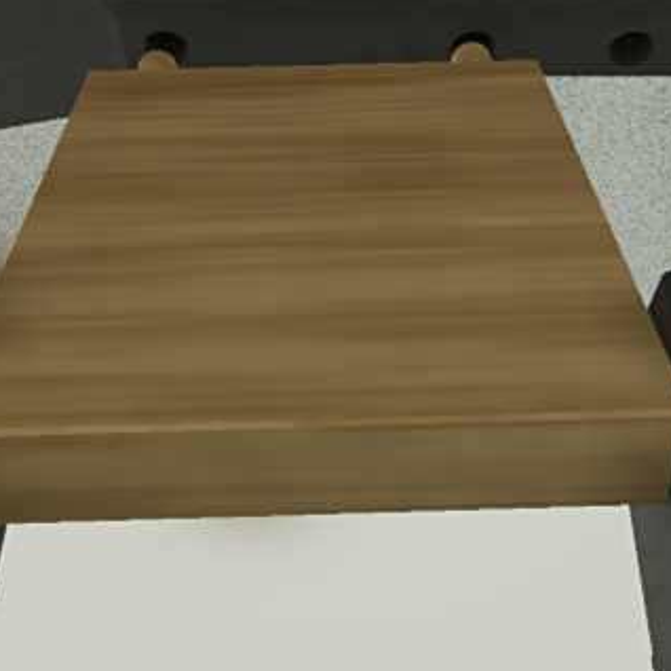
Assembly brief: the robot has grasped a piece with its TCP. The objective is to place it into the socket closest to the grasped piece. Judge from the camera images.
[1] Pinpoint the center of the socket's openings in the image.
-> (319, 48)

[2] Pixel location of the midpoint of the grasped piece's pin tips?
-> (314, 62)

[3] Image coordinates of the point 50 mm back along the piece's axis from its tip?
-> (315, 273)

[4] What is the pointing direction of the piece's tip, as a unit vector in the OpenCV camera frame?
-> [-0.02, -0.55, 0.84]

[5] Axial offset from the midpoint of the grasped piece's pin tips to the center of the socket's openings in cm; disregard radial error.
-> 0.28 cm

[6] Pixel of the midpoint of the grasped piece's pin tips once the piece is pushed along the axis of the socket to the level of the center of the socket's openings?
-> (315, 49)

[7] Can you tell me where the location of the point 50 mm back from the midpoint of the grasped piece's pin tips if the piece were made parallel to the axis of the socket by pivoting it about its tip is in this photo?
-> (297, 363)

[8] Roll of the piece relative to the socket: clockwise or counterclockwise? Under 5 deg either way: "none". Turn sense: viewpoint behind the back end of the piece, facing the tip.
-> none

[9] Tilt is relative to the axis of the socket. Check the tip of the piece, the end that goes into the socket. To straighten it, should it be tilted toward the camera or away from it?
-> Toward the camera

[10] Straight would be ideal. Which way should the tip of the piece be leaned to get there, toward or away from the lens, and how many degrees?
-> Toward the lens, 15.9°

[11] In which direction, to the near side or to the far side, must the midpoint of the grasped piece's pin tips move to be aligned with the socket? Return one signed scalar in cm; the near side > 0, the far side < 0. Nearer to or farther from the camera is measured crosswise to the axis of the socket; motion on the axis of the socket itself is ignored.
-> +0.01

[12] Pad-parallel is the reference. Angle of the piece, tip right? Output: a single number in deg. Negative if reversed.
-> -2.7

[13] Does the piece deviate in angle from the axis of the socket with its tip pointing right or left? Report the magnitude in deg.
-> left, 1.5 deg
